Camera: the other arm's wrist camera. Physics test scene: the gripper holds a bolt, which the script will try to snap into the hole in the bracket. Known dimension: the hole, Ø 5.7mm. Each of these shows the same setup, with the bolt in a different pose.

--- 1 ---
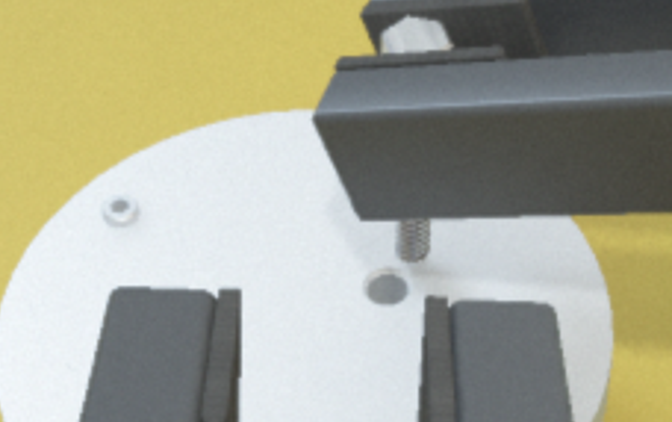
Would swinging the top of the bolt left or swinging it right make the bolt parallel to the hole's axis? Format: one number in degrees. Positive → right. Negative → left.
-2
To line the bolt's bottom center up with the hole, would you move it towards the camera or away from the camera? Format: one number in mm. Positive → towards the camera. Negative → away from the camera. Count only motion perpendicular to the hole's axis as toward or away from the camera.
+4
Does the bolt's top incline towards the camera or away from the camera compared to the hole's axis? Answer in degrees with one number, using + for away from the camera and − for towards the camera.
+1
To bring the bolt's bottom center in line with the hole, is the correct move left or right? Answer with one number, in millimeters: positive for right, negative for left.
-3
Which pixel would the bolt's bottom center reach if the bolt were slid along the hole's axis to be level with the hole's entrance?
(412, 264)

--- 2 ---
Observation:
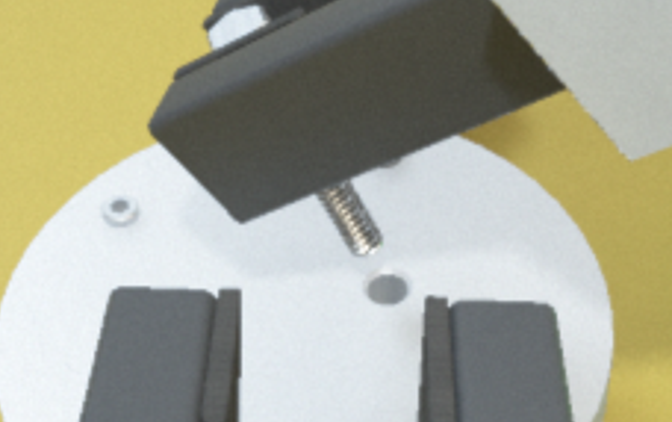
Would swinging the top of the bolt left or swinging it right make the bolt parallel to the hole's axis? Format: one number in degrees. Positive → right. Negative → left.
+23
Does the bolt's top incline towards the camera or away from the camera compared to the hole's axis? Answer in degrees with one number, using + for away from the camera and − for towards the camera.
+8
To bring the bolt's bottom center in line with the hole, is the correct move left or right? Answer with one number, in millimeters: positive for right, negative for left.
+2
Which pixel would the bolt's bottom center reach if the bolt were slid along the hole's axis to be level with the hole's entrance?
(370, 287)

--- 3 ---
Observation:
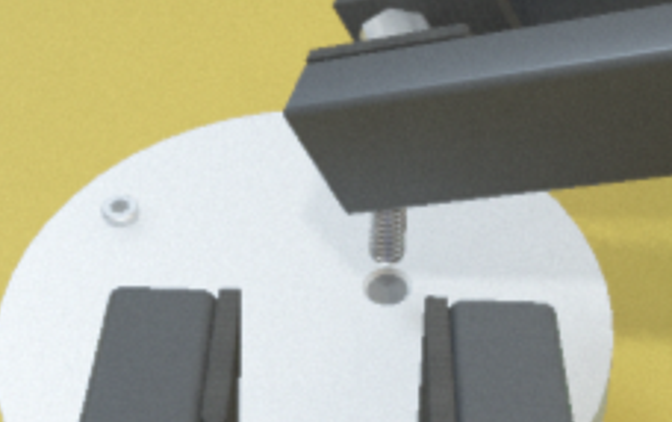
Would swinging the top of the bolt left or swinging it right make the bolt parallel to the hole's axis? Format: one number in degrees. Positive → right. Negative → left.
-4
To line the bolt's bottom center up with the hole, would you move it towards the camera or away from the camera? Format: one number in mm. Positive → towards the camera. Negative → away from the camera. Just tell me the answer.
0
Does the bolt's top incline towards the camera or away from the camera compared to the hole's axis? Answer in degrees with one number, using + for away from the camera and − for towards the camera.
+3
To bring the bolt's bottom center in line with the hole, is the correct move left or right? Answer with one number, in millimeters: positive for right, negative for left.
0
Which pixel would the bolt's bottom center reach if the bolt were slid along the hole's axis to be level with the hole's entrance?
(387, 286)

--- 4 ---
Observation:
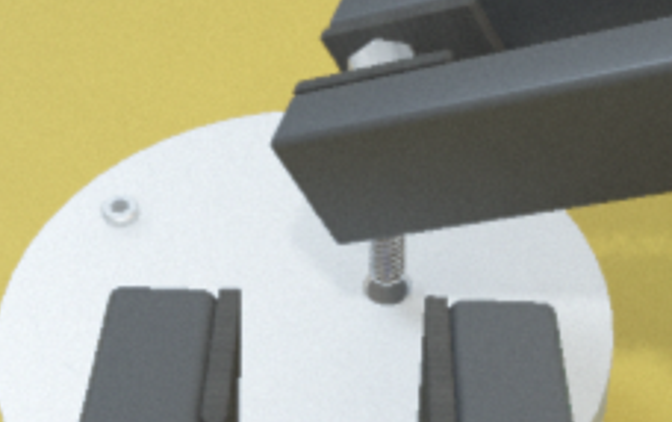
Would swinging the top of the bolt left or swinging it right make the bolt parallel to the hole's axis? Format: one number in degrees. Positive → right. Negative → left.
-1
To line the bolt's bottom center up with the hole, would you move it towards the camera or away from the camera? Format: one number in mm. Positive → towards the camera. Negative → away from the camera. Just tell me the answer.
0
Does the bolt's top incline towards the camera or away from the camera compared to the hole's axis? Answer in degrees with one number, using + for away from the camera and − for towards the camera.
0
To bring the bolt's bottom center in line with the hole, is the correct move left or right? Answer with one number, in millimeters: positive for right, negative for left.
0
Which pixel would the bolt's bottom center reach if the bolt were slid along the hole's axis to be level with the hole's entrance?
(387, 286)

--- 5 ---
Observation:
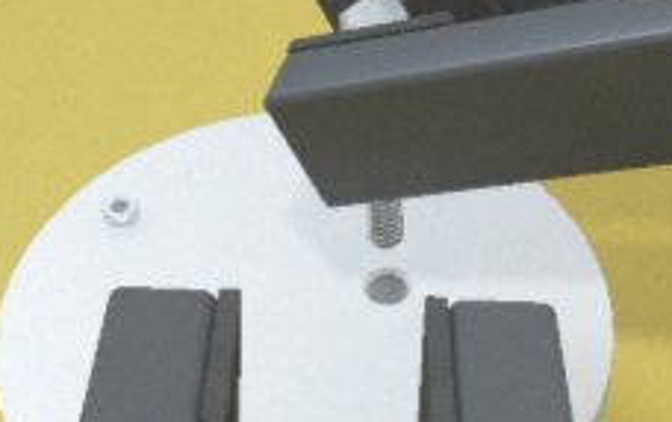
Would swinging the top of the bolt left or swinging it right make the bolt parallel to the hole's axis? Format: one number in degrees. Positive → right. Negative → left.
0
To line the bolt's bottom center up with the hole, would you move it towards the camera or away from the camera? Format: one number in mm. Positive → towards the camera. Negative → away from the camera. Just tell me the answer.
0
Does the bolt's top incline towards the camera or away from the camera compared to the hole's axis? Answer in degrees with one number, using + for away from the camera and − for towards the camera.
0
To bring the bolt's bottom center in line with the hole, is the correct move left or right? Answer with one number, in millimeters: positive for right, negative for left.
0
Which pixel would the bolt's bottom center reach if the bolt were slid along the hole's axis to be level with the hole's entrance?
(387, 286)

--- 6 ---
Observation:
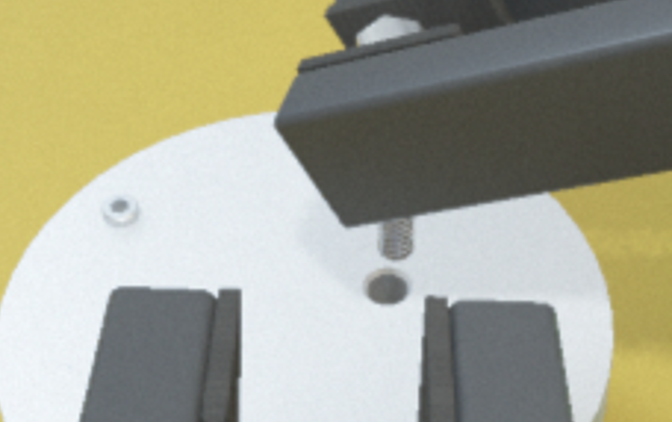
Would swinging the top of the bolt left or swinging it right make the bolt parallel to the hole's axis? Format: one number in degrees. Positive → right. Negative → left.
-1
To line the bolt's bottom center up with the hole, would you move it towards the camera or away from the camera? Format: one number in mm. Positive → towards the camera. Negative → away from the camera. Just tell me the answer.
-3
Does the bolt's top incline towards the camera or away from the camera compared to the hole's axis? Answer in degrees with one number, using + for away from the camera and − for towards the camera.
-3
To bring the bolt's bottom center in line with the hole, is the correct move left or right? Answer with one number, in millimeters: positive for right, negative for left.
-1
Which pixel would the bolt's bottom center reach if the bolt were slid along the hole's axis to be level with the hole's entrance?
(398, 300)

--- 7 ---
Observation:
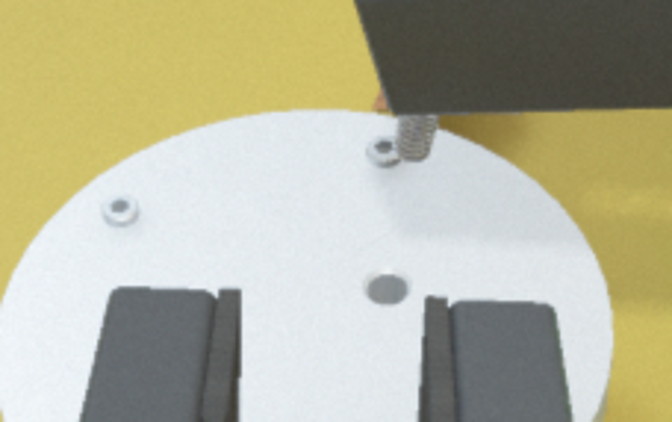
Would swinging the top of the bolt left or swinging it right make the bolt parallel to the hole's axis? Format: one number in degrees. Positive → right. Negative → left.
-11
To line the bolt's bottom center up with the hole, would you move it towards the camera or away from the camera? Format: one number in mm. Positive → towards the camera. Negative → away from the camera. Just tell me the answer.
-2
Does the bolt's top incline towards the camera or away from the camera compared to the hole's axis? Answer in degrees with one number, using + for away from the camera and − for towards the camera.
-3
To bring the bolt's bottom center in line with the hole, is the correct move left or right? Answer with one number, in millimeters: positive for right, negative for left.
-4
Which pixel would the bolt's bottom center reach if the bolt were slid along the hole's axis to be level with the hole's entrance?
(414, 298)

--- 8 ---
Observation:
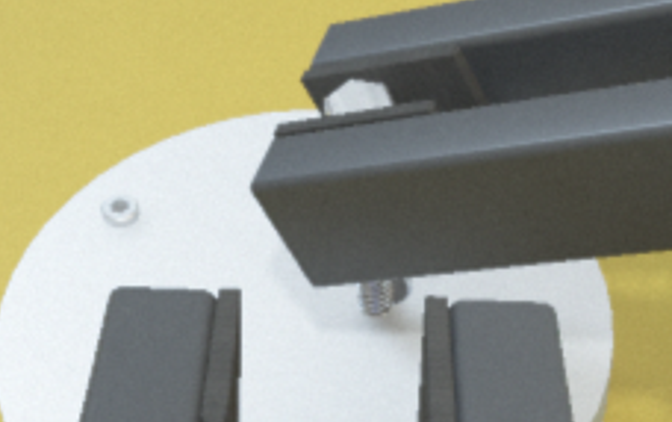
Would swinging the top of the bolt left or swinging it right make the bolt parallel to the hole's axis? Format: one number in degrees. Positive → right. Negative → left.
+1
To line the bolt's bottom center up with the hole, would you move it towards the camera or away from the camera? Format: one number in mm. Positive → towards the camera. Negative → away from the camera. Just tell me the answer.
-3
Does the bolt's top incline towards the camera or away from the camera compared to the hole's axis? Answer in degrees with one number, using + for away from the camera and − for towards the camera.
-2
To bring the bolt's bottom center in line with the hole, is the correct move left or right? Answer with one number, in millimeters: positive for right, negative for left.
+2
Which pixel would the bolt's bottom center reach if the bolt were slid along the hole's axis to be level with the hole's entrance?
(375, 305)
